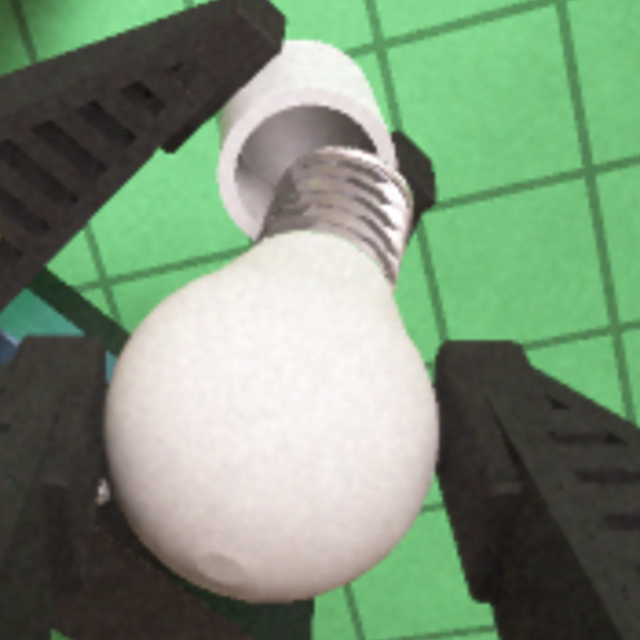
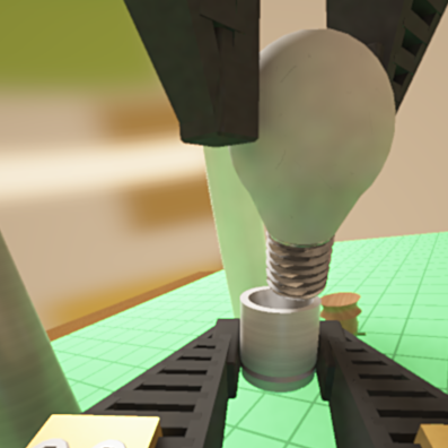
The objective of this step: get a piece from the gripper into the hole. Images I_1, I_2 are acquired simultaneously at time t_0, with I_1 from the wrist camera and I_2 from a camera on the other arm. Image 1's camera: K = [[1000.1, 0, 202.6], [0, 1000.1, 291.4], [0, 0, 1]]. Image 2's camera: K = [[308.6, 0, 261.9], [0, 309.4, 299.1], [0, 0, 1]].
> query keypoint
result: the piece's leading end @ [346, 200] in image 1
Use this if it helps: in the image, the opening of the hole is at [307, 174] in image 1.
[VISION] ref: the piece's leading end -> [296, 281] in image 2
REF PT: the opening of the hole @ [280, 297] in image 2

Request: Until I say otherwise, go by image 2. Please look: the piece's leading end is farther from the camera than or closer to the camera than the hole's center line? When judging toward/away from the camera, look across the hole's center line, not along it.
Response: farther
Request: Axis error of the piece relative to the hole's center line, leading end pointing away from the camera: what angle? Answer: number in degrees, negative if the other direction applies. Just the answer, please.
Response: +22
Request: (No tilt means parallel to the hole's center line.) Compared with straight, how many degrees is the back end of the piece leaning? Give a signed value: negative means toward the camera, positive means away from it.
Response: -22°
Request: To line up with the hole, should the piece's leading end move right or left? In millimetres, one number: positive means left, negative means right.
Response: +4.3
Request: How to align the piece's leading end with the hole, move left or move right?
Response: left
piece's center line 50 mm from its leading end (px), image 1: [229, 545]
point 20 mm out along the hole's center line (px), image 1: [319, 244]
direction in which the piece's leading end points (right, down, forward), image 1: [0.30, -0.66, 0.69]
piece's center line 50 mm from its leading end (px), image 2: [314, 48]
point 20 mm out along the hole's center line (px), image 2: [283, 222]
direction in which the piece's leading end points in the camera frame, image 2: [0.01, 0.75, 0.66]
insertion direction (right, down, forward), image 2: [-0.02, 0.94, 0.33]
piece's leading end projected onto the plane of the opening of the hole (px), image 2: [296, 295]
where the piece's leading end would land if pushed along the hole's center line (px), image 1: [342, 187]
